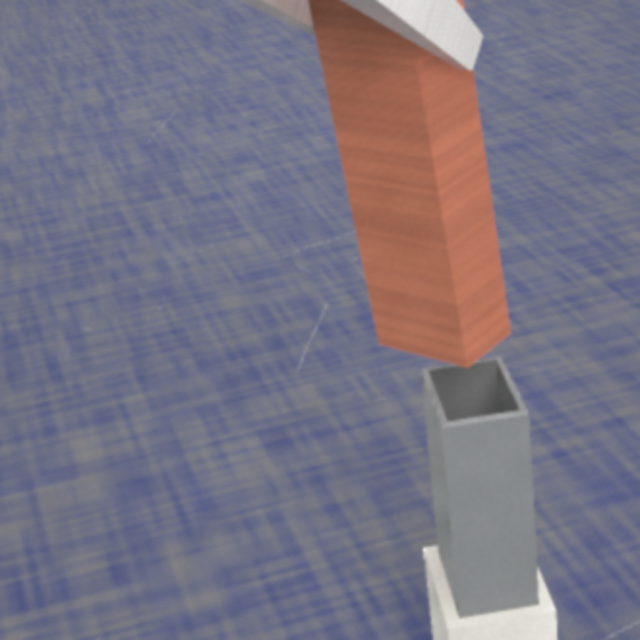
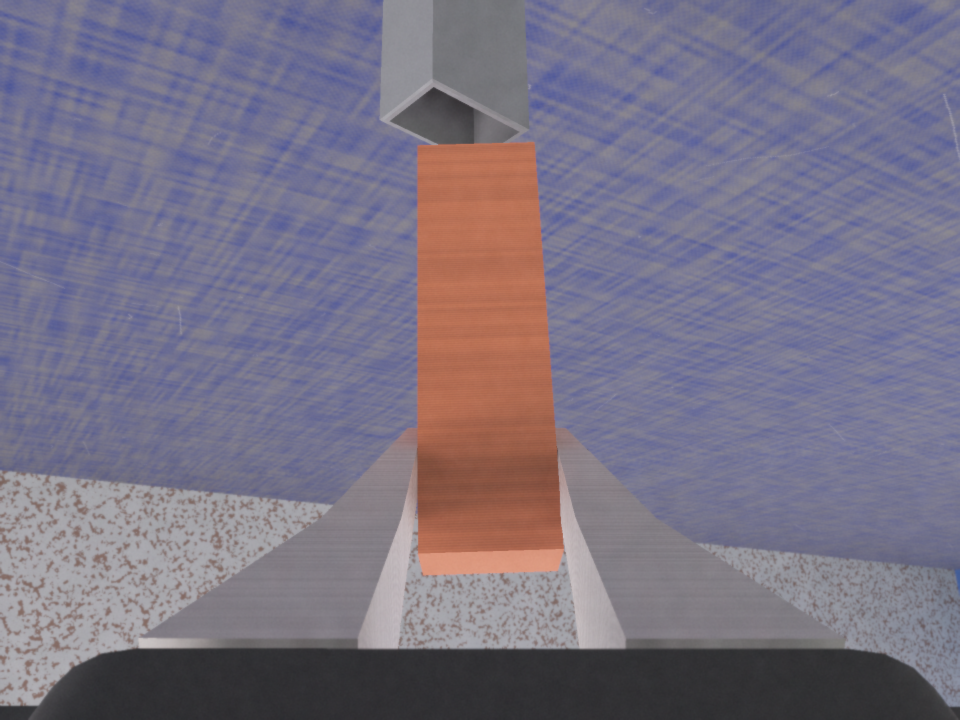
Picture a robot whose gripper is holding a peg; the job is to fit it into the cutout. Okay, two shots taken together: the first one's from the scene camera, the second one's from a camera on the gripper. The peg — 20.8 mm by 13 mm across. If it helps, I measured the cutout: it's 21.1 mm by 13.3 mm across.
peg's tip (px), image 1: (444, 338)
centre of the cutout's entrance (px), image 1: (472, 389)
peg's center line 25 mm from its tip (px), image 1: (422, 212)
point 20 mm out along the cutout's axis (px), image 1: (465, 289)
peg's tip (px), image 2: (476, 166)
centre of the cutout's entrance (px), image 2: (455, 126)
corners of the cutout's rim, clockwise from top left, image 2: (389, 121), (433, 86), (519, 131), (474, 161)
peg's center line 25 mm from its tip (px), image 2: (480, 283)
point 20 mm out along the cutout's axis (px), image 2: (455, 219)
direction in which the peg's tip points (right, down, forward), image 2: [-0.03, -0.90, 0.44]
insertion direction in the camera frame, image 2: [-0.01, -0.93, 0.36]
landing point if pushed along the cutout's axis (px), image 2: (475, 119)
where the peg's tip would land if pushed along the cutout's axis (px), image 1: (448, 389)

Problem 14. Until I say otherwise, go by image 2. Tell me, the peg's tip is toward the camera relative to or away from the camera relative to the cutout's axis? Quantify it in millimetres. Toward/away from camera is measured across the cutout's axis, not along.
2.3 mm toward

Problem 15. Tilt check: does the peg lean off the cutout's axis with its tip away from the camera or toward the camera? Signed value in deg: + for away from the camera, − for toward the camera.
+5

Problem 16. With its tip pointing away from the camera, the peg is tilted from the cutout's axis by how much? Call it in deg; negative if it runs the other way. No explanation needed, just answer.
+5

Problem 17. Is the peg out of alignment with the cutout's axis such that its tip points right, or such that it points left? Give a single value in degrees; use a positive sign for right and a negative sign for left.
-1

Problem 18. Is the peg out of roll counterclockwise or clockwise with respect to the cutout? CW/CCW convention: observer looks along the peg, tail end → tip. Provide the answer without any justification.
counterclockwise

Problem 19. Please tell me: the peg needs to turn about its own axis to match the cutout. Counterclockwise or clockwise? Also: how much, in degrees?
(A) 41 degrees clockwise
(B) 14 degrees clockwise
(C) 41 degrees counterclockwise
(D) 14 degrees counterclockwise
A

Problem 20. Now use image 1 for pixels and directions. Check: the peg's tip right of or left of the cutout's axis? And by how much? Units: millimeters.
4.4 mm left
